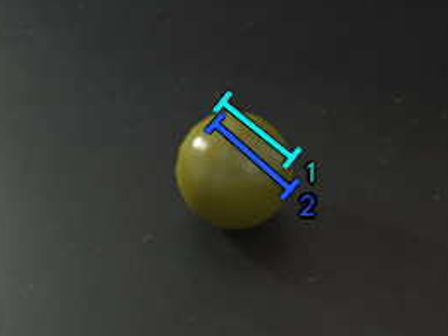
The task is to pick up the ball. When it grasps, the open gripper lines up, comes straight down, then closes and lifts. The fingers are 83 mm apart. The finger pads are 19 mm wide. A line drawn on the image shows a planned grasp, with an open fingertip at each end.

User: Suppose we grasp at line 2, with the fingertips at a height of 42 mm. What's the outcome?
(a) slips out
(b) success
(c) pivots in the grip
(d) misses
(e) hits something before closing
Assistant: b
